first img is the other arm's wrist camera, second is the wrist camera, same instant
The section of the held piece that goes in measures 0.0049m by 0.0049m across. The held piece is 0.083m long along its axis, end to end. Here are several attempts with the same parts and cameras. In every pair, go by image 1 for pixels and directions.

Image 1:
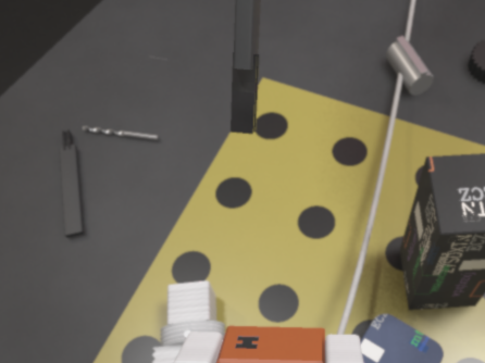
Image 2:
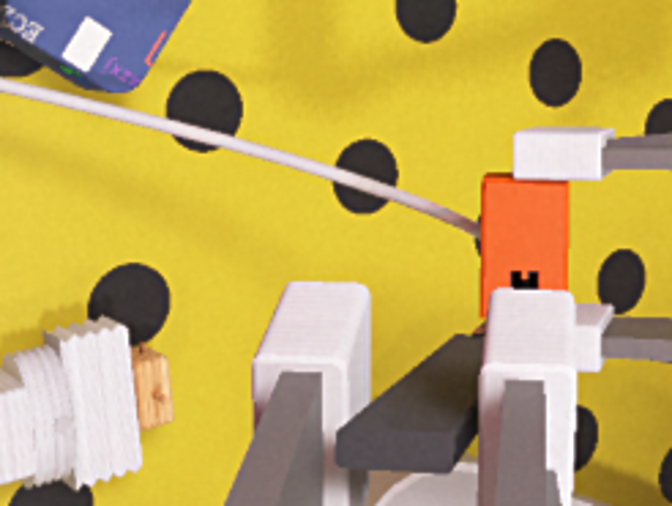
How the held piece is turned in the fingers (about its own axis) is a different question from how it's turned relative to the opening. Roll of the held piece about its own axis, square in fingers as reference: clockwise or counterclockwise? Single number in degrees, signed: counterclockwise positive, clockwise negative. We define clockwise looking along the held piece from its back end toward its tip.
0
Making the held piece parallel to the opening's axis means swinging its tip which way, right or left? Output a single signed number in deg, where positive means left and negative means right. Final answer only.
-5
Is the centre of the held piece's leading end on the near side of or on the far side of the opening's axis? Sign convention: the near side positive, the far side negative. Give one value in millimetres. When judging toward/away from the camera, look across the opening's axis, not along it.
-0.9
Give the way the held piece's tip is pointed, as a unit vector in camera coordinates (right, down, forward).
[-0.08, 0.93, 0.36]

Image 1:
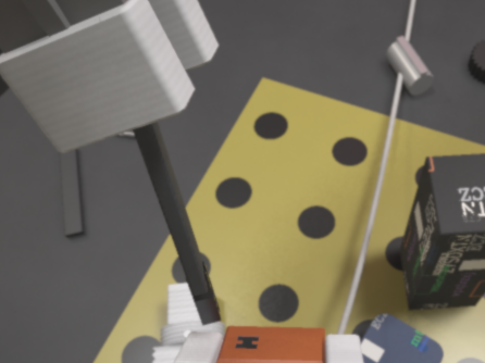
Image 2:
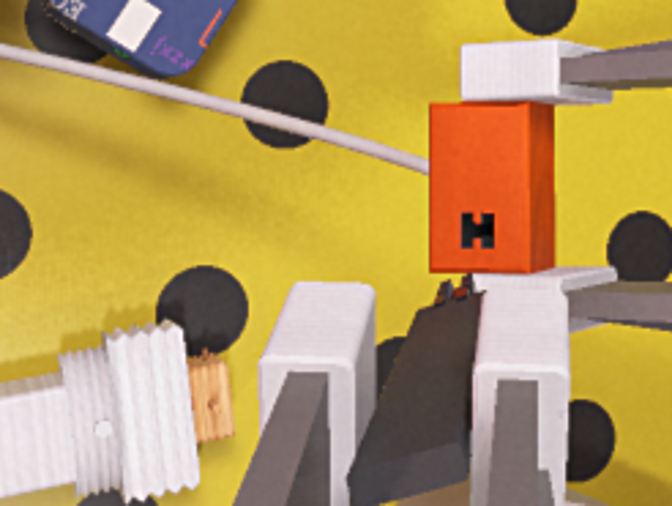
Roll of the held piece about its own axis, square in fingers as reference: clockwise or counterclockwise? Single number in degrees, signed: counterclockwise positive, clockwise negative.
18
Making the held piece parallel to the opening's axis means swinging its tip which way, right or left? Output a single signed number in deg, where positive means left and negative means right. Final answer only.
10
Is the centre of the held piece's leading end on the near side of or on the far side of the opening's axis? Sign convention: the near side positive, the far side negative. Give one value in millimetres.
-1.9
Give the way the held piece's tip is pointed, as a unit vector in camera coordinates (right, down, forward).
[0.11, 0.76, 0.64]

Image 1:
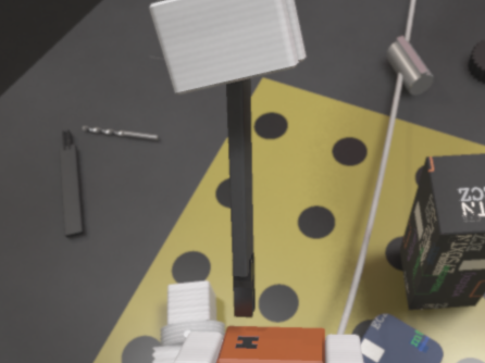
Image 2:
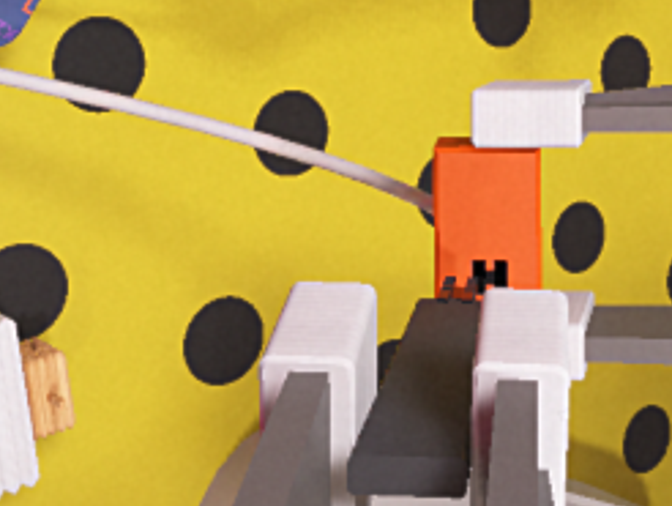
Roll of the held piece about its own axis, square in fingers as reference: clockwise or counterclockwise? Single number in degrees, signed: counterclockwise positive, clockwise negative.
0
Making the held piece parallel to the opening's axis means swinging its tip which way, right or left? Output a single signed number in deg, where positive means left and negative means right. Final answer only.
-1
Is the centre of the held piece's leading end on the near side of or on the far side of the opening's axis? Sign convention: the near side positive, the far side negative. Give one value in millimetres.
-4.3
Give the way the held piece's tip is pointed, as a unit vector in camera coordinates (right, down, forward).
[-0.02, 0.92, 0.39]

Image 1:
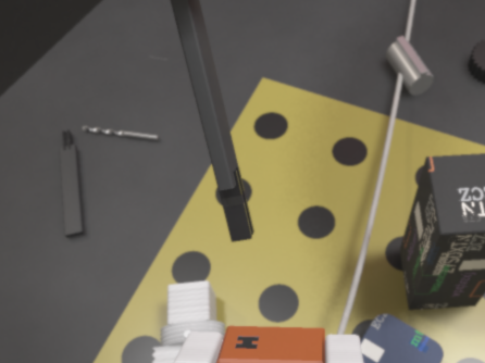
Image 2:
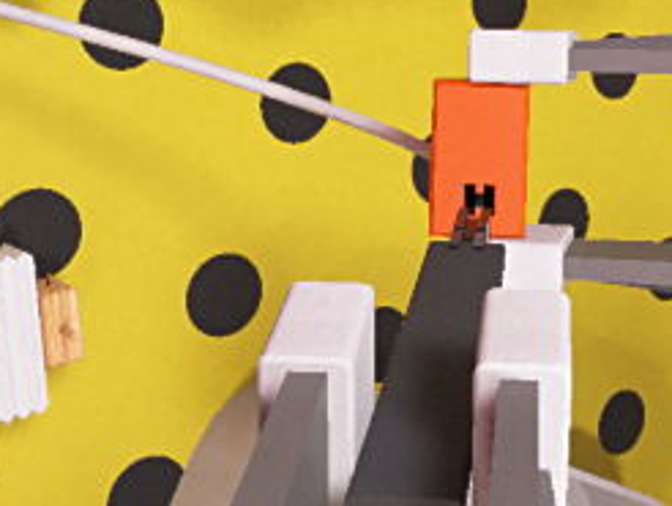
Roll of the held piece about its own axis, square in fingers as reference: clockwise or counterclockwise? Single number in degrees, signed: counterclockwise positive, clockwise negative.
0
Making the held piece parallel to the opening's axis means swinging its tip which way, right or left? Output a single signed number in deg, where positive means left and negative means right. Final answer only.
11
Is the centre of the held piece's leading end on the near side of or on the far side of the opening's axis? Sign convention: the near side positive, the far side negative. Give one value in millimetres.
0.0
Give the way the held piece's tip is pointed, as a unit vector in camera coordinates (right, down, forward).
[0.18, 0.92, 0.35]

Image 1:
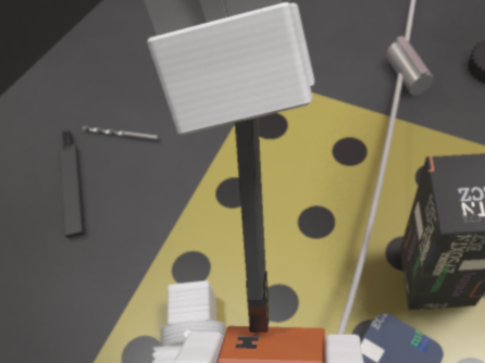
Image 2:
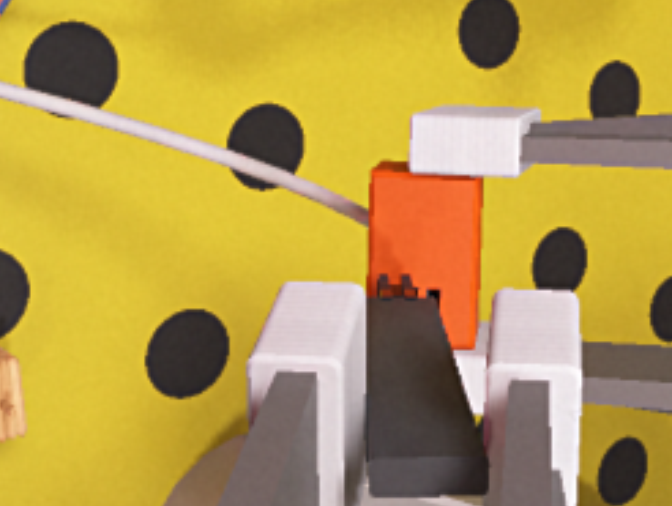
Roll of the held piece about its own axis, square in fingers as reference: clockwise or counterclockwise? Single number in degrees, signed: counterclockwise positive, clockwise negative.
0
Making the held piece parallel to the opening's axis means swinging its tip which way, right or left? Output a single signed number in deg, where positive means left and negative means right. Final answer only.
1
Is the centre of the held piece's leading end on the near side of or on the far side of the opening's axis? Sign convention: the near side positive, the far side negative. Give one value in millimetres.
-3.7
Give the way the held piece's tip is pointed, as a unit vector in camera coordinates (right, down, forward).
[0.00, 0.84, 0.54]
